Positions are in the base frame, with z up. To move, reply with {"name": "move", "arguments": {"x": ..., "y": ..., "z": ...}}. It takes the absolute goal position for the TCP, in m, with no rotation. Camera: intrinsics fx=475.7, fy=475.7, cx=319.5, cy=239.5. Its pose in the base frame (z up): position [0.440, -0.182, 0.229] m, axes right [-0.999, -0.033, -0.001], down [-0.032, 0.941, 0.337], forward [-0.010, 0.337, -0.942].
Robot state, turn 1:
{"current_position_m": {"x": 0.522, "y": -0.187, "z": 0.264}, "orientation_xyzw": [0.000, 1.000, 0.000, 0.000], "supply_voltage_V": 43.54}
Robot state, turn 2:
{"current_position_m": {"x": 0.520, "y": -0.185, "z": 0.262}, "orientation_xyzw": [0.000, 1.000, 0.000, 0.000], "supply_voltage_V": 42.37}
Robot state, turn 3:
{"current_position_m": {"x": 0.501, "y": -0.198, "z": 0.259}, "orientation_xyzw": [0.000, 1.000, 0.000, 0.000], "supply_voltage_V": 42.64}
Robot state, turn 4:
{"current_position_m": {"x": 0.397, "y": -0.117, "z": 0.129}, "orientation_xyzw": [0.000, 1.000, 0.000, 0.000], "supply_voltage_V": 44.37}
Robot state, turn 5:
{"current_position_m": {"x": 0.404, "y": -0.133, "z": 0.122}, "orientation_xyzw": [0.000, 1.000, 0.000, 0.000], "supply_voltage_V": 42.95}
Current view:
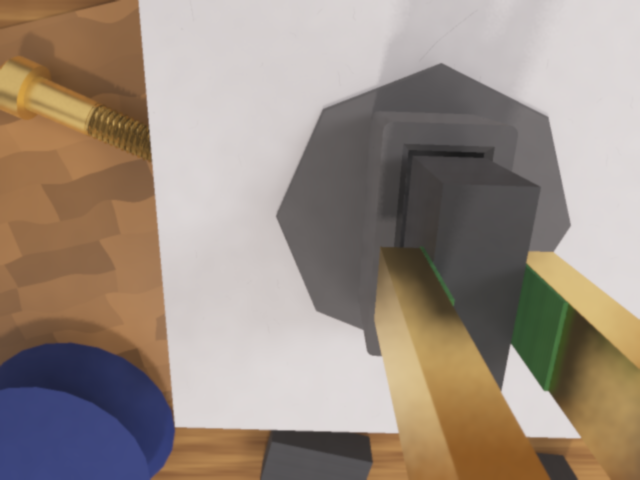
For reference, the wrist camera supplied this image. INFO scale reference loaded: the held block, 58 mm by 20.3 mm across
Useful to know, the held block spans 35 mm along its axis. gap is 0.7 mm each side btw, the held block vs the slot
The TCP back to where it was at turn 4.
{"name": "move", "arguments": {"x": 0.397, "y": -0.117, "z": 0.129}}
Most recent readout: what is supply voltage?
42.95 V
